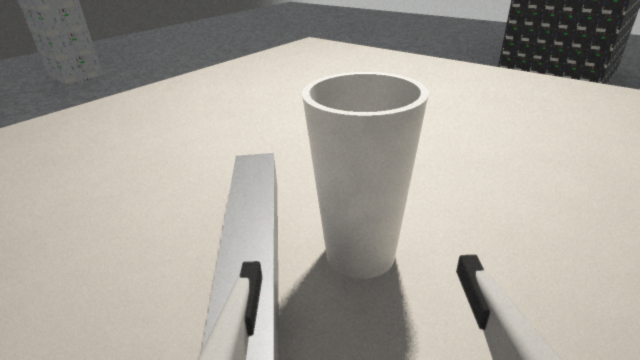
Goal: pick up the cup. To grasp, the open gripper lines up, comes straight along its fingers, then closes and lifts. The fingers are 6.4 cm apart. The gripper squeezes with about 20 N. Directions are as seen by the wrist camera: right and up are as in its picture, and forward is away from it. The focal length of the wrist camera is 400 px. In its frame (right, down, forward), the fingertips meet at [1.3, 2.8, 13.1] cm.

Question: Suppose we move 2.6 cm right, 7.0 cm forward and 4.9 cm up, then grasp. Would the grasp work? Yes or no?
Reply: No

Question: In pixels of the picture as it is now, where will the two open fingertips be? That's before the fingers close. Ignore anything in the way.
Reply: [333, 141] and [461, 137]

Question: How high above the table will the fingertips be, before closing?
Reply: 8.2 cm

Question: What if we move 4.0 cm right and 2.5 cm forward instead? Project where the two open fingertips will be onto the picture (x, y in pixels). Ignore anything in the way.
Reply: [373, 255] and [538, 250]

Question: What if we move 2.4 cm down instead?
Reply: [261, 341] and [457, 336]

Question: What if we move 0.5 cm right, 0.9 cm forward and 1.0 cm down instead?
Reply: [280, 291] and [463, 285]

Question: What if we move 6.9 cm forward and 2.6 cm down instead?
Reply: [281, 289] and [409, 286]

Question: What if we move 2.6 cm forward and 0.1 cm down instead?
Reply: [271, 258] and [434, 253]

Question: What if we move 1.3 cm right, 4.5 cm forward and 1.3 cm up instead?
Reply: [307, 216] and [452, 211]
